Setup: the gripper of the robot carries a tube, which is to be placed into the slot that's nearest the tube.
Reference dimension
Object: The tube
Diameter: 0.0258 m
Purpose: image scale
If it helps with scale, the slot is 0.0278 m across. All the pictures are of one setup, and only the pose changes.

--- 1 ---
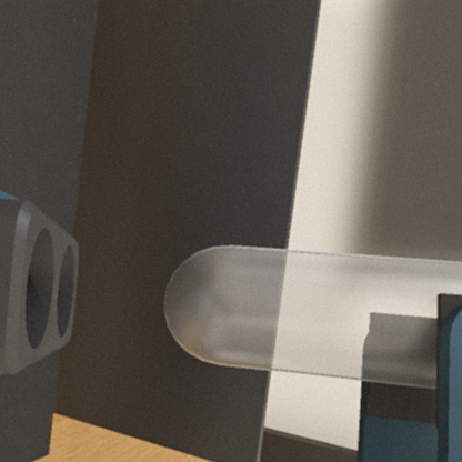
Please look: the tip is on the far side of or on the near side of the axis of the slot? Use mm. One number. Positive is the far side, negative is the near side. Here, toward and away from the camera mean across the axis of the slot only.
0.0
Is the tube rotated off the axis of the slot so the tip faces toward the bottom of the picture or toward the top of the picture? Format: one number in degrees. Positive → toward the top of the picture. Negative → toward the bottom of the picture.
0
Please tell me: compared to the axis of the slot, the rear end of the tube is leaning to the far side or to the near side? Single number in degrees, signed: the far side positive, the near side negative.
0
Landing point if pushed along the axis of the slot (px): (41, 288)
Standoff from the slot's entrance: 28.0 mm

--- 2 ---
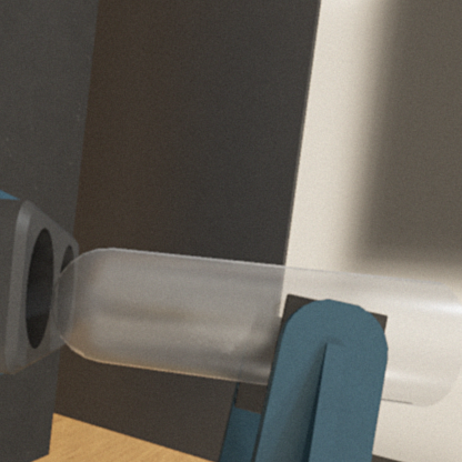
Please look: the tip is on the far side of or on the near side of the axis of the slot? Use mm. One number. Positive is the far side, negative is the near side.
0.5
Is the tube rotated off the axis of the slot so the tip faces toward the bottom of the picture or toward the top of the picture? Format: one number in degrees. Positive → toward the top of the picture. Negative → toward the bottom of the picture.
2
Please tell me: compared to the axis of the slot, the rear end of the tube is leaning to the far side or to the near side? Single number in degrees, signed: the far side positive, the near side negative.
1
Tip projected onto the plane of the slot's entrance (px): (40, 297)
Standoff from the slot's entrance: 2.9 mm
